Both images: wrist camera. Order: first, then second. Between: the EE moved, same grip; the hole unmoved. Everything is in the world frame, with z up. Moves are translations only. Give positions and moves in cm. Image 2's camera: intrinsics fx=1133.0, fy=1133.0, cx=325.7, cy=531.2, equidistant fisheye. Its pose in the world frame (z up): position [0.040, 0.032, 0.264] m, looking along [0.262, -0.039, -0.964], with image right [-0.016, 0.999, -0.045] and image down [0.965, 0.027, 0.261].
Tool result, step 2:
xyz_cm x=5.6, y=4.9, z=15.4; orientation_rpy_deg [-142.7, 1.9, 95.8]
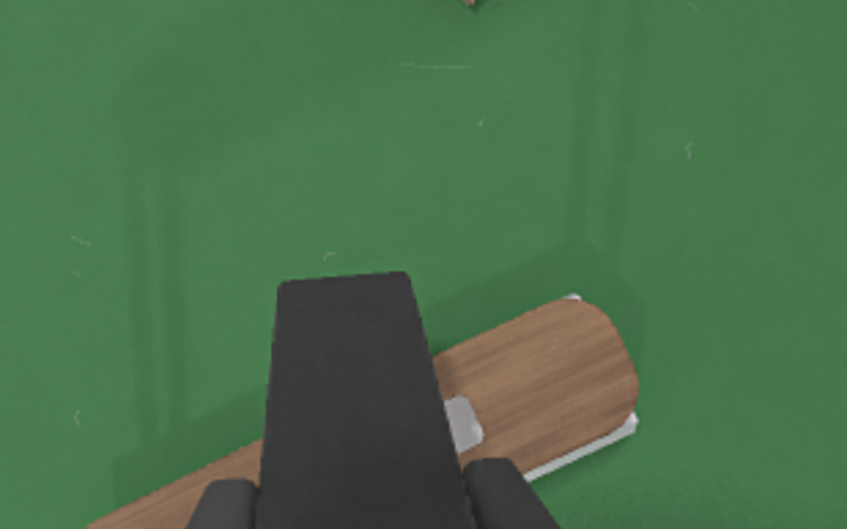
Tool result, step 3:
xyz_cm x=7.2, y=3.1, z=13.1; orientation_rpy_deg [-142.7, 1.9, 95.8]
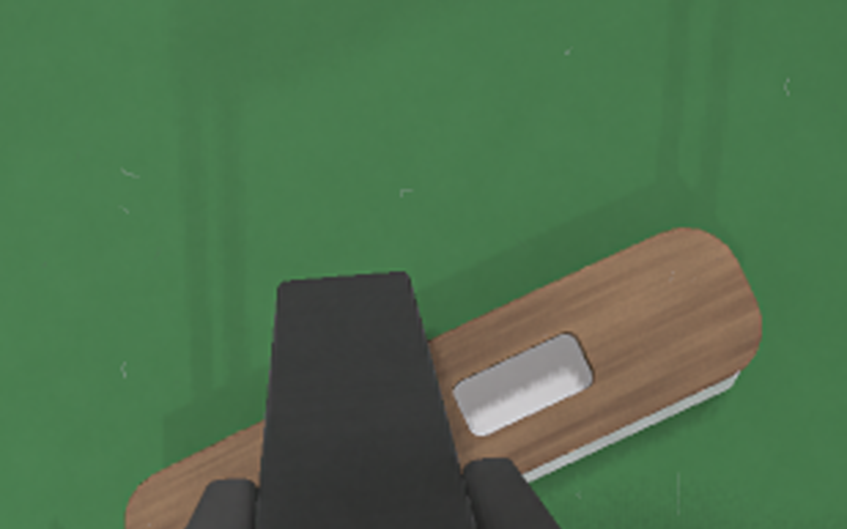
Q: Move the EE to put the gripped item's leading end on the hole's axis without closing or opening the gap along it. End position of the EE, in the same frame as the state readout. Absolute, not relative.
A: x=8.5, y=6.4, z=13.6

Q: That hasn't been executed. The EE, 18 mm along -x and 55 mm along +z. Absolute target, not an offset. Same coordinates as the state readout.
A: x=5.4, y=3.1, z=18.6
